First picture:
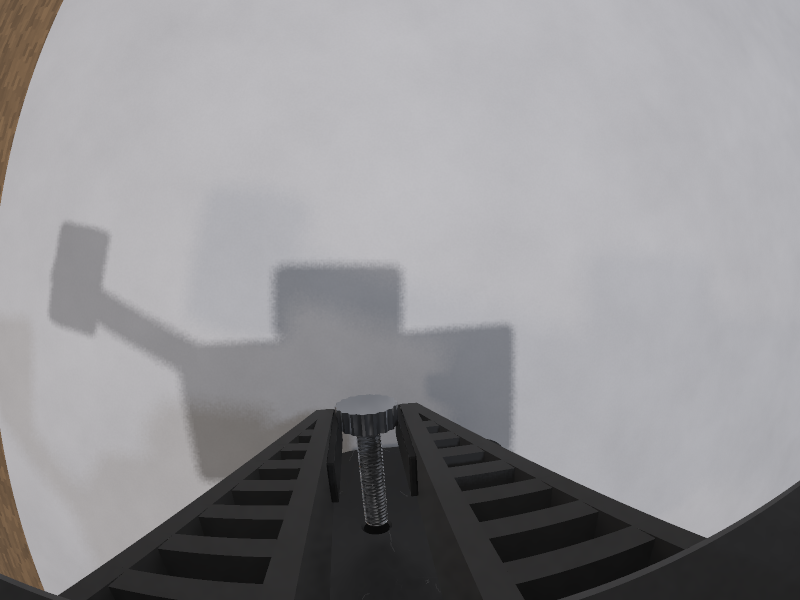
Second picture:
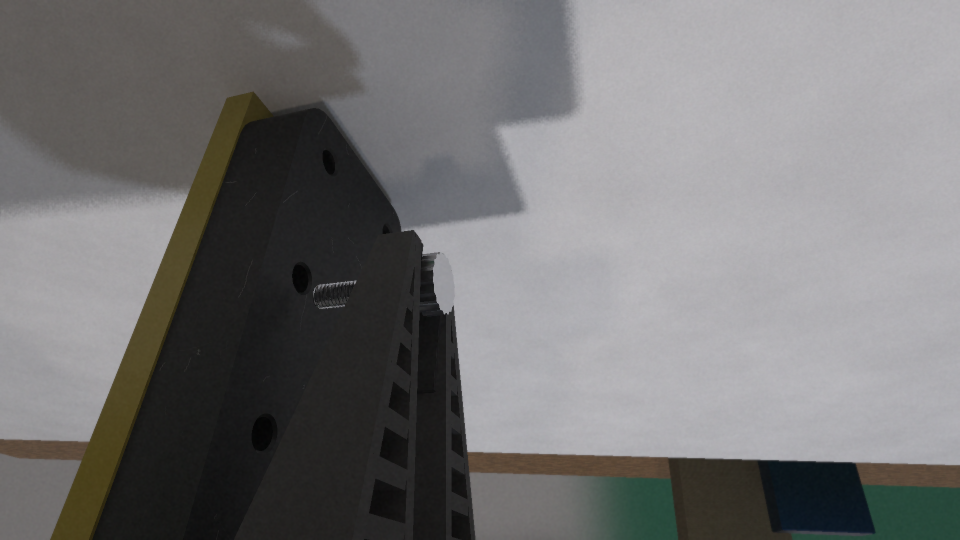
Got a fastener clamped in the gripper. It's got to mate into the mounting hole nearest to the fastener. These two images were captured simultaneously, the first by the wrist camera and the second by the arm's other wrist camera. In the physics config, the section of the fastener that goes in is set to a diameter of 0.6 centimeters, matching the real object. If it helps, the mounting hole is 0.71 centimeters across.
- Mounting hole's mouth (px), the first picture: (376,525)
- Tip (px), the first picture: (376,520)
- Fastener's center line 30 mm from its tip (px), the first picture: (366,414)
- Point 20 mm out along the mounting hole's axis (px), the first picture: (370,463)
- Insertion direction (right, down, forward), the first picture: [0.06, 1.00, 0.08]
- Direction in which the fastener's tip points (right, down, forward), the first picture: [0.06, 1.00, 0.08]
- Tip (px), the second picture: (318,296)
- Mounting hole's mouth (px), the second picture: (302,278)
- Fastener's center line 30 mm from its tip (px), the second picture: (433,284)
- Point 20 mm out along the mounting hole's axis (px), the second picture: (374,269)
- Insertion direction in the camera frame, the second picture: [-0.96, 0.11, 0.27]
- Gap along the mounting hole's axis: 0.0059 m
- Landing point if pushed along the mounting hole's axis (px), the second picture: (297,299)
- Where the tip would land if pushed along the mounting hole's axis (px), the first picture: (378,537)

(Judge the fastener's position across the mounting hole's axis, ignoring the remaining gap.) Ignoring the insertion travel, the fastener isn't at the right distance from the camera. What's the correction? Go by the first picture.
Move it farther from the camera.

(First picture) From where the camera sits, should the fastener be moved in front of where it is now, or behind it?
behind

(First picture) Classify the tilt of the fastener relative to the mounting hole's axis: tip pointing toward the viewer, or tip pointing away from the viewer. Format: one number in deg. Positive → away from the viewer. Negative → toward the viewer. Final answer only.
0.0
